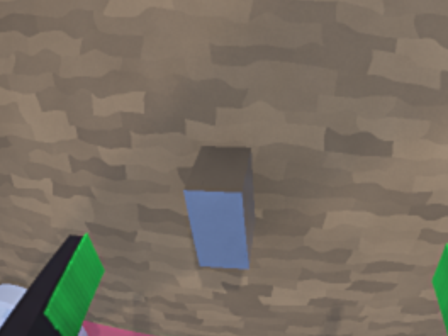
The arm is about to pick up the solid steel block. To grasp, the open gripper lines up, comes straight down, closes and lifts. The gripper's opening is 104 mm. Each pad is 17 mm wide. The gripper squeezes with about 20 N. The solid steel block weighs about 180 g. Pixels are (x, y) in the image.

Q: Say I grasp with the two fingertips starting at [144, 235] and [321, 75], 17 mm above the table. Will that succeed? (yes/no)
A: no
